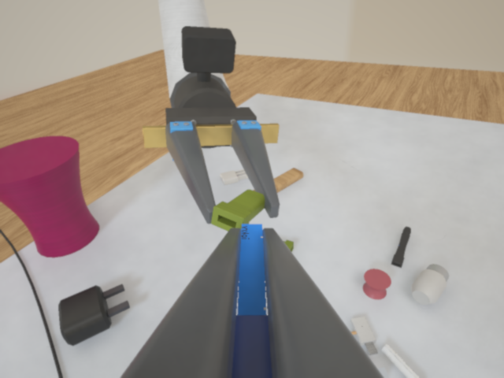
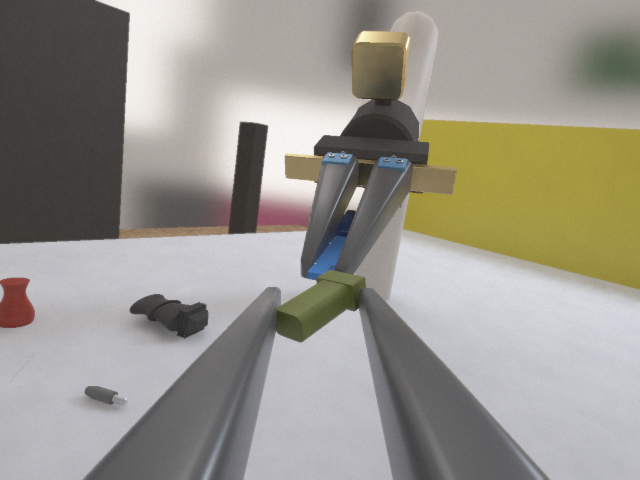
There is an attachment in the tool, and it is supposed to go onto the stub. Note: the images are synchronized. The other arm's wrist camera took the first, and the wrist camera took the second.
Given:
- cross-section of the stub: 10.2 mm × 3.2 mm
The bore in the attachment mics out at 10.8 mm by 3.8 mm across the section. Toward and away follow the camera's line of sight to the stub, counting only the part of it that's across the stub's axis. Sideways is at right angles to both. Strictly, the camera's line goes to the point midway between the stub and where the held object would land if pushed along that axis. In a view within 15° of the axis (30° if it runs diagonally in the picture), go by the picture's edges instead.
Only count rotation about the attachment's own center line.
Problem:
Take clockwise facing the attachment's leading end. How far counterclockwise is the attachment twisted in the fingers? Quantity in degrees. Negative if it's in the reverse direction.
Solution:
-10

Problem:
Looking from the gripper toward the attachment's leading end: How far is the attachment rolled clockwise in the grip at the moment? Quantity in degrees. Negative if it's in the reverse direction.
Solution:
-10

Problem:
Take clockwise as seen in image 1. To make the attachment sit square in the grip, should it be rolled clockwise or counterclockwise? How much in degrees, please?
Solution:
Counterclockwise, 10°

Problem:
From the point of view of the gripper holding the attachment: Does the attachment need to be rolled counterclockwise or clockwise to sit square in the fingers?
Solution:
Clockwise
